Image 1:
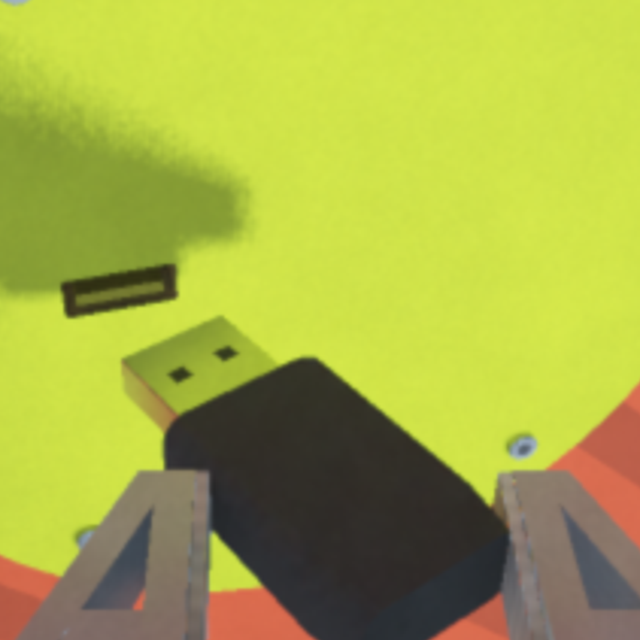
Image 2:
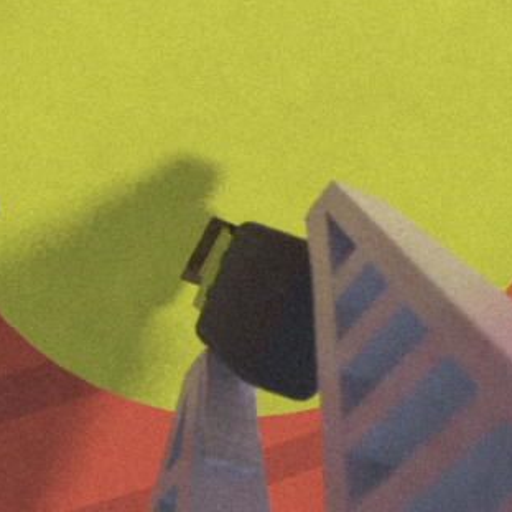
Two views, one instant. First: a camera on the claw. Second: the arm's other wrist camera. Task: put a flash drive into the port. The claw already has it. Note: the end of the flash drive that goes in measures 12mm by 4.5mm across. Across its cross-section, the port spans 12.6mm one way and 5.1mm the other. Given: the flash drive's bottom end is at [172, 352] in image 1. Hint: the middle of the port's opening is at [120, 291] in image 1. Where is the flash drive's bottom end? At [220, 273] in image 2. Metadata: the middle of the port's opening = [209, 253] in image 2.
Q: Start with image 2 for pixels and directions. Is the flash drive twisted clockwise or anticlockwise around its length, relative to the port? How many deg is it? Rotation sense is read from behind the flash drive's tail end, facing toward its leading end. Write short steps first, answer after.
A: Across its leading end, its midline runs from [204, 310] to [235, 236]
Matched to the port, that would run from [205, 310] to [235, 236]
So it's rolled about 0°
Answer: 0 degrees
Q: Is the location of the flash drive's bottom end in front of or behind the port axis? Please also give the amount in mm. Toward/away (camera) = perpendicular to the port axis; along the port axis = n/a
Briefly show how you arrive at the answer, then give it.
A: Image 2: leading end at [220, 273], port at [209, 253]
Image 1: leading end at [172, 352], port at [120, 291]
Let g be the gap along the axis, d the offset away from image 2's camera, and s the offset to the right in image 2
s ≈ 0.8 mm
In image 2 it looks 3.4 mm out along the axis: 0.47 g + 0.88 d = 3.4
In image 1 it looks 3.2 mm across the axis (right is positive): -0.87 d + 0.5 s = 3.2
Solving: g = 13.3 mm, d = -3.2 mm
Answer: in front, 3.2 mm
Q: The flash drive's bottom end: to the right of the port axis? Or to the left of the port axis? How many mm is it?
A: right, 0.8 mm
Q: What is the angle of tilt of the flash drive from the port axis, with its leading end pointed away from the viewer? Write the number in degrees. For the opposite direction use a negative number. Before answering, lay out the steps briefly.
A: Leading end at [220, 273]
30 mm back along its center line: [283, 312]
If it were straight, that would be at [251, 390]
The difference has a component of 58.2 px toward the viewer
At about 6.79 px/mm, that's 58.2 / 6.79 = 8.6 mm
Its tail end leans asin(8.6 / 30) = 17° that way, so its leading end points away from the viewer
Answer: 17
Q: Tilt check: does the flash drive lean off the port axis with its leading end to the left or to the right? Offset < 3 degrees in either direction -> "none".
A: left
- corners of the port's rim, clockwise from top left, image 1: [60, 282], [176, 262], [178, 299], [65, 319]
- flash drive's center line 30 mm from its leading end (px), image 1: [365, 533]
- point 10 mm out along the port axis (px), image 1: [138, 348]
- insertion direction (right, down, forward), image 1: [-0.27, -0.57, 0.78]
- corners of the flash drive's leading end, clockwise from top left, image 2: [221, 231], [248, 242], [218, 315], [191, 305]
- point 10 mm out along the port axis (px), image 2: [216, 282]
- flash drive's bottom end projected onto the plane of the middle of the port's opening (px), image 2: [209, 235]
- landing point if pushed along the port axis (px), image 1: [147, 276]
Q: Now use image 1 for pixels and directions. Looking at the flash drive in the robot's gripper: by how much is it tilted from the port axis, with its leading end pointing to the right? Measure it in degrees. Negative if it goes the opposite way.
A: -20
